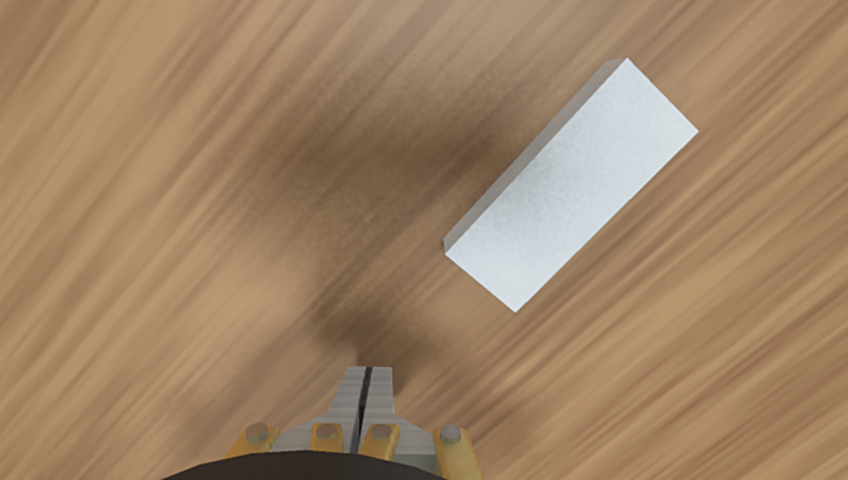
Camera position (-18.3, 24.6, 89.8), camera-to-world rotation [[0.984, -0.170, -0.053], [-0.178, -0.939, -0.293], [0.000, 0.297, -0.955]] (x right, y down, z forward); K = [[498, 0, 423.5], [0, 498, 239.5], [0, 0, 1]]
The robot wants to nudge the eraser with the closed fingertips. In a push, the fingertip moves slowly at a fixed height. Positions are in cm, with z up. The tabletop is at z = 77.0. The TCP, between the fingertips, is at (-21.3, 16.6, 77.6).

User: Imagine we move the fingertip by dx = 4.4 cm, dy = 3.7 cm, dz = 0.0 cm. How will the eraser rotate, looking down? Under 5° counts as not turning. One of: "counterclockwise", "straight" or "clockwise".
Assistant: straight

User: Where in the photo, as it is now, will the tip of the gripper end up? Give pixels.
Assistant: (508, 246)
